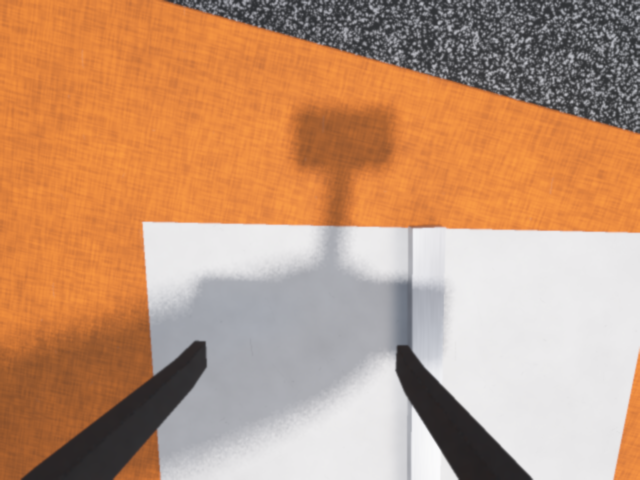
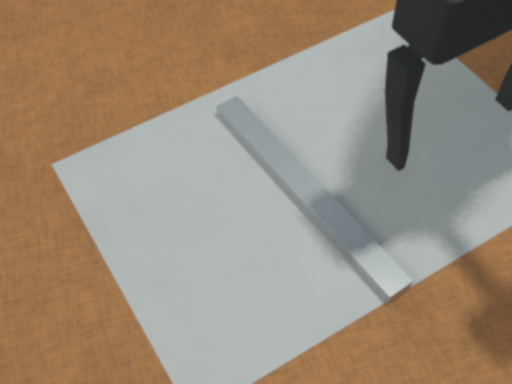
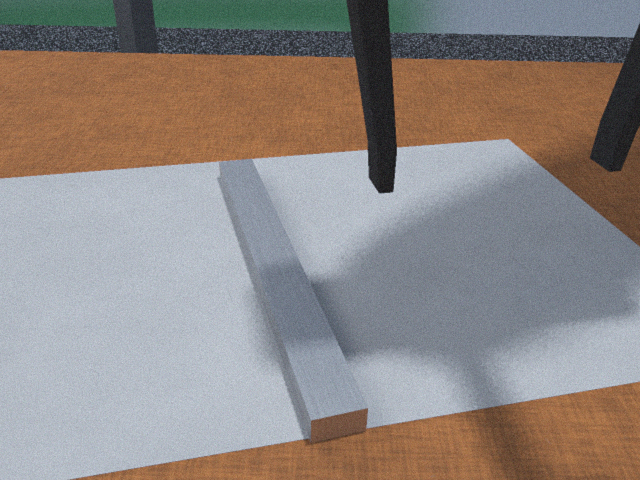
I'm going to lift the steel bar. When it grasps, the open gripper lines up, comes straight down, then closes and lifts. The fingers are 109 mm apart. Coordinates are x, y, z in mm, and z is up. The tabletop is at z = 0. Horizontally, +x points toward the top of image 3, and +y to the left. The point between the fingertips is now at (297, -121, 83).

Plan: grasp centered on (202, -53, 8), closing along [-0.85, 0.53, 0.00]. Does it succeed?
No.
